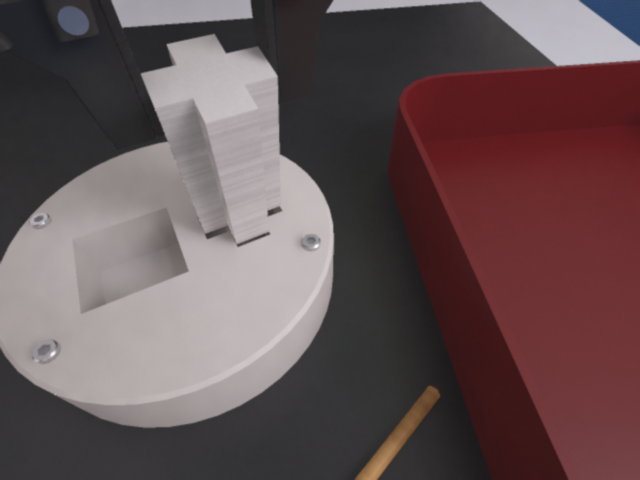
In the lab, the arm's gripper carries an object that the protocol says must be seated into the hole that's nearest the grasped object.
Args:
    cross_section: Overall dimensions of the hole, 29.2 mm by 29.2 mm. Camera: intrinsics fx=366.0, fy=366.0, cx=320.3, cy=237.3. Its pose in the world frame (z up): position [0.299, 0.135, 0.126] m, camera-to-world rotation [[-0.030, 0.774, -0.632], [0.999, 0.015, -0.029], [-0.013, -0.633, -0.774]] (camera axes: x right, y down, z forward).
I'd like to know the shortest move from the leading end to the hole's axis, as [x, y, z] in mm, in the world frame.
[0.9, 0.5, 0.0]
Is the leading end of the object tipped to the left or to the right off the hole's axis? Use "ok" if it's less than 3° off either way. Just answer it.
ok
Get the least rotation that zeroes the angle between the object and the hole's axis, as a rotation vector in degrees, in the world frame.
[6, -10, 0]
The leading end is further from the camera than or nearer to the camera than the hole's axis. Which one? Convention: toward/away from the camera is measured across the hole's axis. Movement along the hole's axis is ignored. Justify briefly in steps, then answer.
Leading end at (237, 206), hole at (240, 213)
Gap along the axis ≈ 3.1 mm
Pushed straight in, it lands at (239, 212)
Its miss has a component of 2.0 px further from the camera
Scale that way ≈ 1.91 px/mm
Offset = 2.0 / 1.91 = 1.0 mm
=> further
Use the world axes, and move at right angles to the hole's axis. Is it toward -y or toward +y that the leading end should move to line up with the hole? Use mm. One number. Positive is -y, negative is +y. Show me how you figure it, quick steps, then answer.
Move to the right ≈ 0.1 mm, along [-0.35, 0.94, 0.00]
Move further from the camera ≈ -1.0 mm, along [-0.94, -0.35, 0.00]
y: 0.1 × 0.94 + -1.0 × -0.35 = 0.4 mm
=> -0.4
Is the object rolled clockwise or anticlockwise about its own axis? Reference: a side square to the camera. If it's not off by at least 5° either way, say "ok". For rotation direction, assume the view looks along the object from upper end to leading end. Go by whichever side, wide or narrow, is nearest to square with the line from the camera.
anticlockwise
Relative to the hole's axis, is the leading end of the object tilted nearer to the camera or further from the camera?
further
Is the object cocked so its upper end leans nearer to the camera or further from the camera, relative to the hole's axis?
nearer
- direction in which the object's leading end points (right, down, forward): [-0.08, 0.48, 0.87]
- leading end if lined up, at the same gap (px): (238, 208)
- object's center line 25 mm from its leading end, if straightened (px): (223, 150)
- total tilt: 12°
